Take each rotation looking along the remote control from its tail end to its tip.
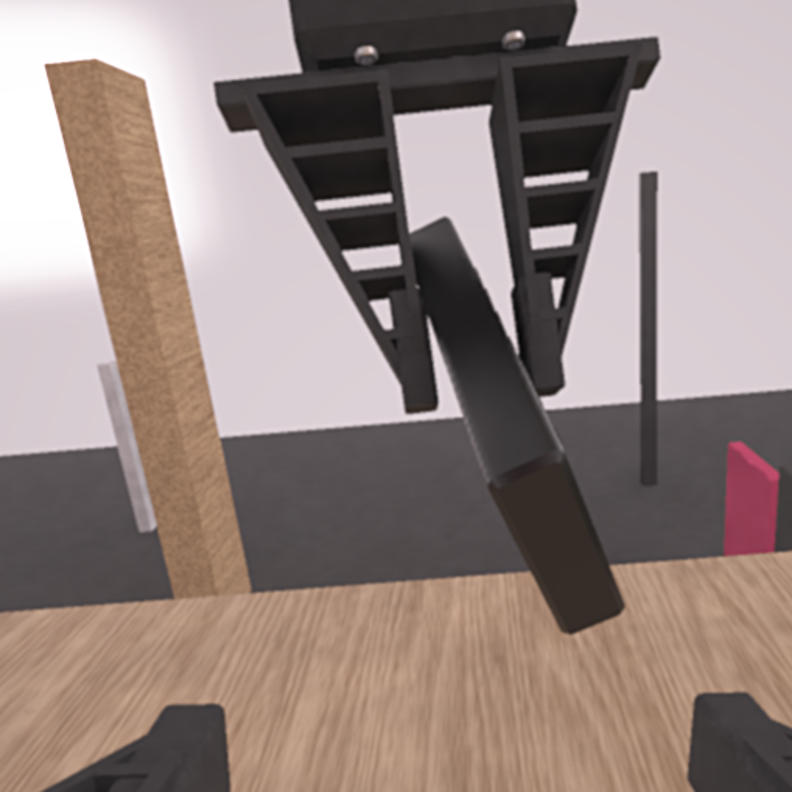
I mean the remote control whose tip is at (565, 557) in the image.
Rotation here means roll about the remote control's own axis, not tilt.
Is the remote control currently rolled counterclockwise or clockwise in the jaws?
Clockwise

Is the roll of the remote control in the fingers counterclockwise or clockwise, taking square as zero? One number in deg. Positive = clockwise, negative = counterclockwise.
18.3

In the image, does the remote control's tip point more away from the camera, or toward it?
Toward
